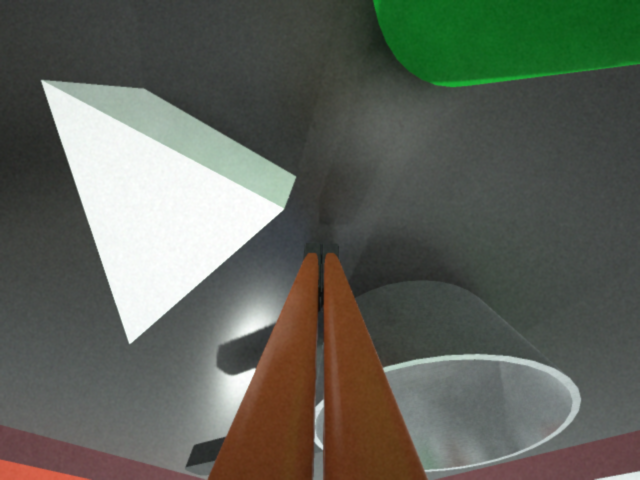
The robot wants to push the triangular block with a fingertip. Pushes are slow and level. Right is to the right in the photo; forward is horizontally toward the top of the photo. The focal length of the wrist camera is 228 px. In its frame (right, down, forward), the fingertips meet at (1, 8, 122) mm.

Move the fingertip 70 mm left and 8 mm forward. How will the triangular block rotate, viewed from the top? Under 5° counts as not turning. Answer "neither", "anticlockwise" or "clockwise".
clockwise

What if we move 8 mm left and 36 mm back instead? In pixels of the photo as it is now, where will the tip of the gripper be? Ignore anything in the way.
(307, 303)
